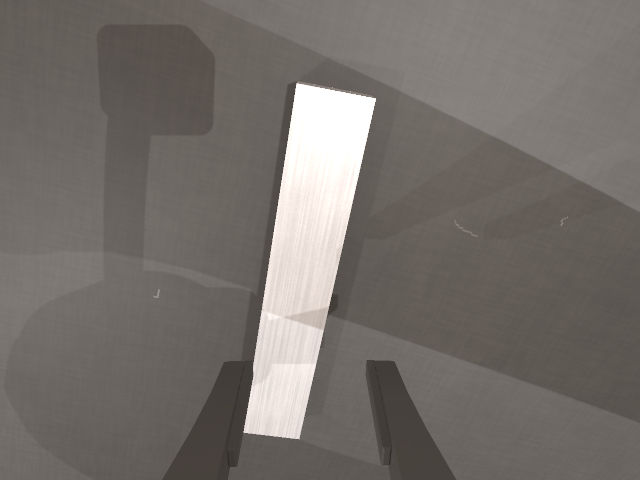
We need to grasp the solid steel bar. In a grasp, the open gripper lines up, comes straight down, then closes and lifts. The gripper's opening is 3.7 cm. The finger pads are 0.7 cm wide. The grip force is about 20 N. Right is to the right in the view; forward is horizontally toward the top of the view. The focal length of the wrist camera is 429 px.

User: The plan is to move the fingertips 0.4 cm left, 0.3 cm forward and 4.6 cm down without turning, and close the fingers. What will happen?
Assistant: It's held firmly, and lifts cleanly.

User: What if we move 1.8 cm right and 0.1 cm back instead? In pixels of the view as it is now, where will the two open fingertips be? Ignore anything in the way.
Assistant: (309, 368) and (421, 368)

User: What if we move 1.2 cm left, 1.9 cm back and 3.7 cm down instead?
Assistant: (238, 344) and (325, 344)
